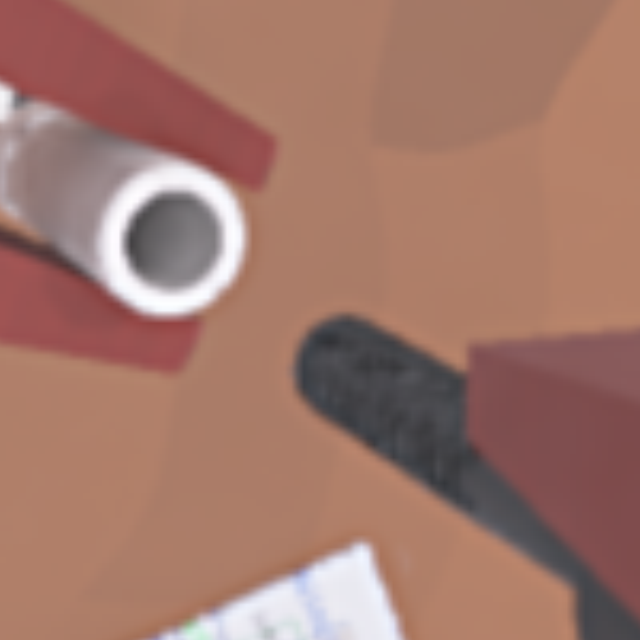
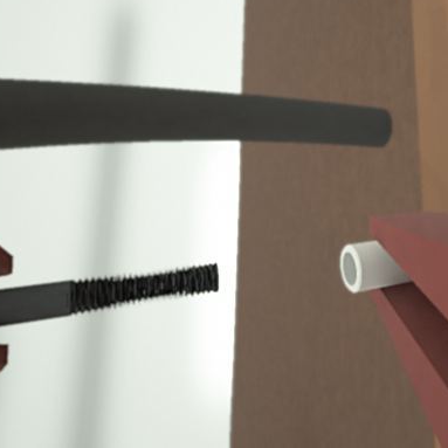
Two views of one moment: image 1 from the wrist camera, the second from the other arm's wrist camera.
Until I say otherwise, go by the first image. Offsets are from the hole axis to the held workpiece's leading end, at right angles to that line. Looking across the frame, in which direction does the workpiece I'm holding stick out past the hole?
To the right.

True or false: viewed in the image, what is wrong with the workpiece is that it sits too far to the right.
True

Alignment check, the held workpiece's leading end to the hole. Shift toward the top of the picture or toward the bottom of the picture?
Up

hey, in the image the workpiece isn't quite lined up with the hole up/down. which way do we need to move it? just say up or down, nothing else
up

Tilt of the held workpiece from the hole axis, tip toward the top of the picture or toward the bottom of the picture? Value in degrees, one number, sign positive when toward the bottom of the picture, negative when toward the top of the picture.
-1
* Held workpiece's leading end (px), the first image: (340, 365)
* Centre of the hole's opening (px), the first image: (173, 241)
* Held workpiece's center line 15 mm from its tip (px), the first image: (451, 434)
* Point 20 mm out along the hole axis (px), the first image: (270, 300)
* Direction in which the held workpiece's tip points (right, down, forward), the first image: [-0.38, -0.07, 0.92]
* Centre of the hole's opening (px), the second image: (349, 268)
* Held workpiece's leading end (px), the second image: (217, 276)
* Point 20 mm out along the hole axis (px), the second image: (252, 285)
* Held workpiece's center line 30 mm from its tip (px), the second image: (24, 304)
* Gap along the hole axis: 26 mm
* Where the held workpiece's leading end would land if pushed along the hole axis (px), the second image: (343, 257)
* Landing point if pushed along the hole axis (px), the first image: (207, 280)

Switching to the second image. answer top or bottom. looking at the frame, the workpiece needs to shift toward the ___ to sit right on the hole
bottom

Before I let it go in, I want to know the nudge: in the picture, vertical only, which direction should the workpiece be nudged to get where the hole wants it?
Down

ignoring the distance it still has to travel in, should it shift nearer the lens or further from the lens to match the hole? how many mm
nearer the lens, 2 mm
